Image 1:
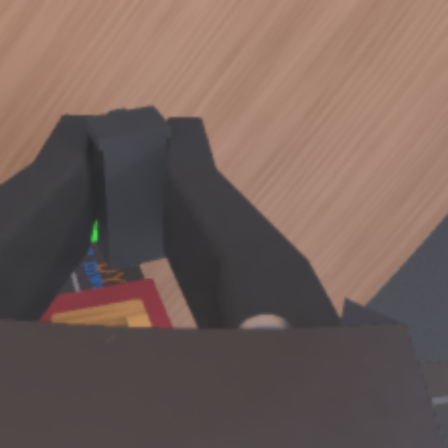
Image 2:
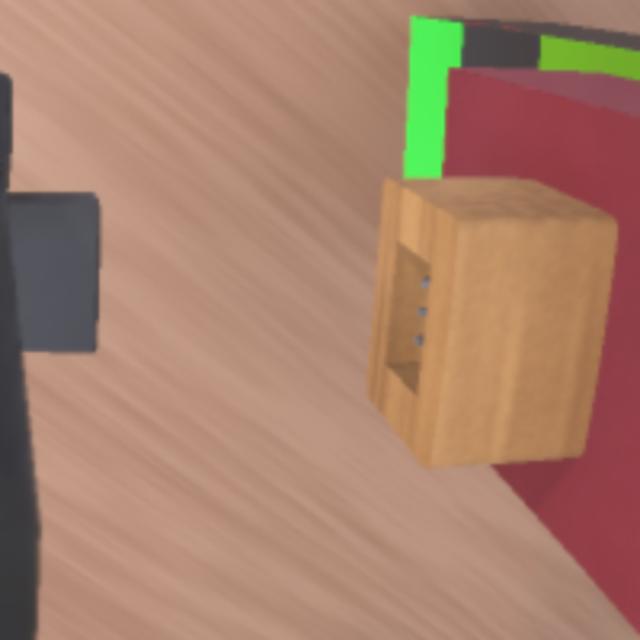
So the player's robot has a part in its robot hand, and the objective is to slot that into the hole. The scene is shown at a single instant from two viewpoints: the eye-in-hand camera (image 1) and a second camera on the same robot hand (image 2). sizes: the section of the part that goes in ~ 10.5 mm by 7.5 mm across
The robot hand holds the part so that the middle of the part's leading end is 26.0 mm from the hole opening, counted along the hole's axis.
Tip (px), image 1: (131,253)
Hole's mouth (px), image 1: (104,334)
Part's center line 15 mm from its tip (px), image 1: (129,185)
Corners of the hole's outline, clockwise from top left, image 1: (75,326), (125,316), (134,343), (82,353)
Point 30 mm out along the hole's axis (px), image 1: (95,226)
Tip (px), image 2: (97,270)
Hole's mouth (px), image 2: (407,317)
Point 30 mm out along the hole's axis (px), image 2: (40,323)
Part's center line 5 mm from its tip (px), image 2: (29,269)
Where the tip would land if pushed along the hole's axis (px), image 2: (433,266)
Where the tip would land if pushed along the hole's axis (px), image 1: (135,344)
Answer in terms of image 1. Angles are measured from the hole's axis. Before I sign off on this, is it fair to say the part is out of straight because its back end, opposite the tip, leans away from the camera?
Yes
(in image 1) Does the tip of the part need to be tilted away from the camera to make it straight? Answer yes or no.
yes
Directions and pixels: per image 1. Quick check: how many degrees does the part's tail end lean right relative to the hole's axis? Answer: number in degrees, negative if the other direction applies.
0
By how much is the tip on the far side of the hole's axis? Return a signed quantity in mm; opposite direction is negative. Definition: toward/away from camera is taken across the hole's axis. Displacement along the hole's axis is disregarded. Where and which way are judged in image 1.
-3.3
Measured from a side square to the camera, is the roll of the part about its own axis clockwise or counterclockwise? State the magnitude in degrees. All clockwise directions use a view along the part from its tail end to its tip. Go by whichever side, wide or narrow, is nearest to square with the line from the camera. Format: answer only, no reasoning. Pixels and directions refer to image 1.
18° counterclockwise
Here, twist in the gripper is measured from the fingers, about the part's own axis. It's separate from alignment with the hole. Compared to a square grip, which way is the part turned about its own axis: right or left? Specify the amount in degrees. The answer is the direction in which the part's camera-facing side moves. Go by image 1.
24° right
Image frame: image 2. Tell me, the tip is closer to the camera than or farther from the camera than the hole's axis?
Closer
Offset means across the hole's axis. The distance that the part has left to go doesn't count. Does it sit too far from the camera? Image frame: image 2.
No.
